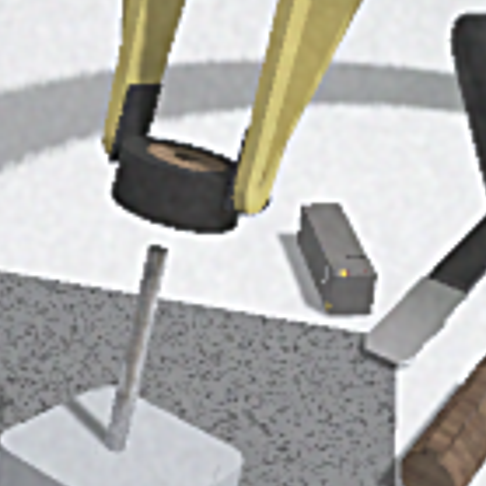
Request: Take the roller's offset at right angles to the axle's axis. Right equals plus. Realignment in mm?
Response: -1.7 mm
